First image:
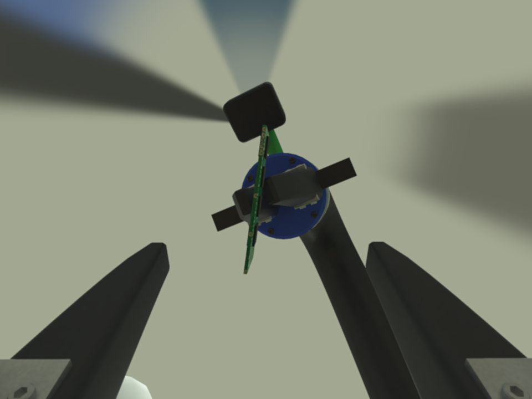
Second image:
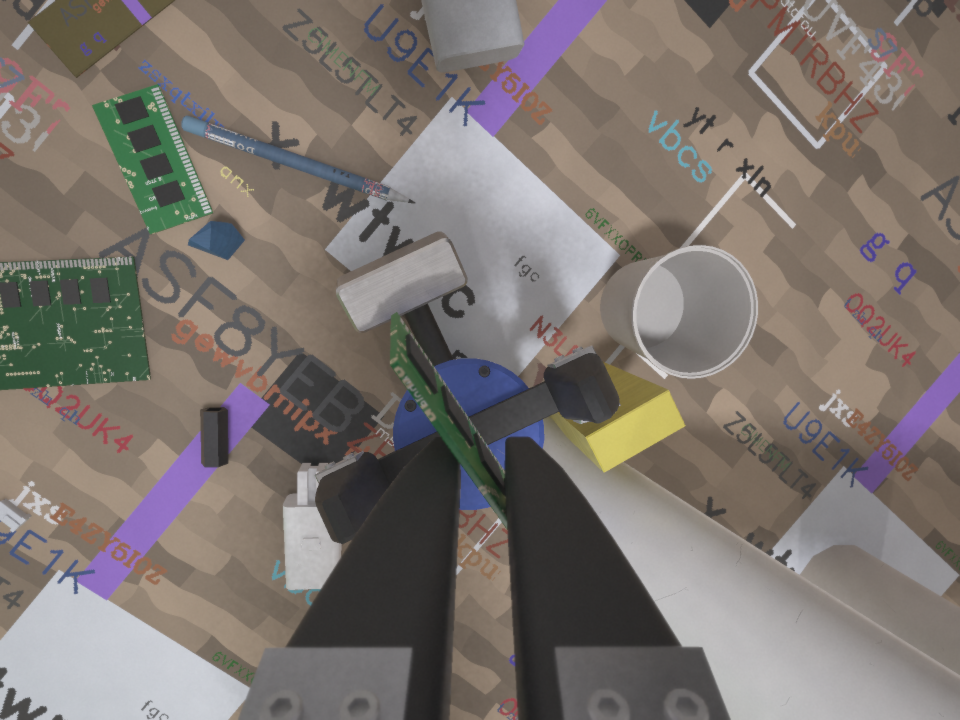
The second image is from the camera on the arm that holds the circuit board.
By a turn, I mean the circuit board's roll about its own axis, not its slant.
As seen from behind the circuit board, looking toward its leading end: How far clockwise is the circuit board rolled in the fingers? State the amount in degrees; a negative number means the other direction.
-30.3
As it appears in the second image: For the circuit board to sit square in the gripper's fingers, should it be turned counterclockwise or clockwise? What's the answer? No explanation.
Clockwise
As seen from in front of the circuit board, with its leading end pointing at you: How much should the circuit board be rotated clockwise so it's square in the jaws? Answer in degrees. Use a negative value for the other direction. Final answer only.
-30.3
